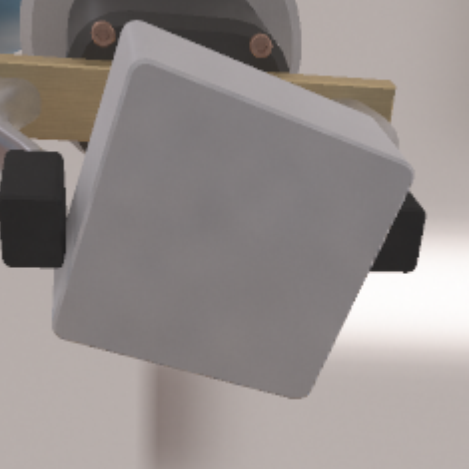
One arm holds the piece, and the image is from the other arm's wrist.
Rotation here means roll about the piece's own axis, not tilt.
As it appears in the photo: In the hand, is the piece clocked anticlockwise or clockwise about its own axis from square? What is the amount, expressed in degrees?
18 degrees clockwise
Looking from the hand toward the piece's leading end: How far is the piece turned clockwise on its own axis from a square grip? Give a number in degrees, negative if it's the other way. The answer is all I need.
-18
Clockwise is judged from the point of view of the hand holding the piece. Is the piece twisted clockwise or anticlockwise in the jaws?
Anticlockwise
